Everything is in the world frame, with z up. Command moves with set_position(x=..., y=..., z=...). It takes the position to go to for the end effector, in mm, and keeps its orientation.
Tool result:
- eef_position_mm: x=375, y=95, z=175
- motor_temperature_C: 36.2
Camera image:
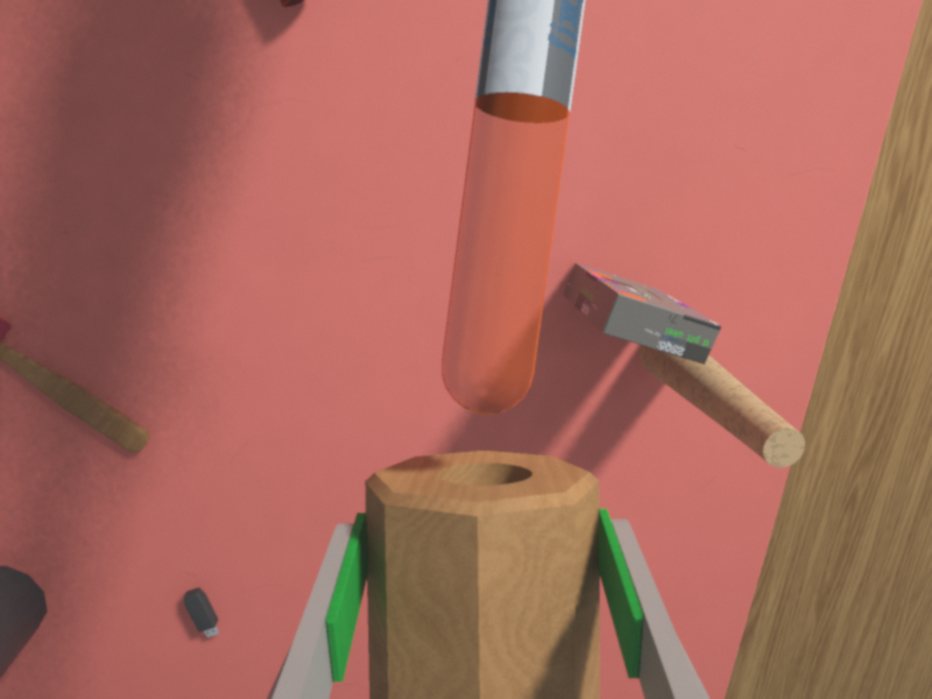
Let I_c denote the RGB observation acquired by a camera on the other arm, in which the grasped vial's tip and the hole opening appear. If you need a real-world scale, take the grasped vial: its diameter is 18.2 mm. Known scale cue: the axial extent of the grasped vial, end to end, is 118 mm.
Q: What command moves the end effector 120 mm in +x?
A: set_position(x=495, y=95, z=175)
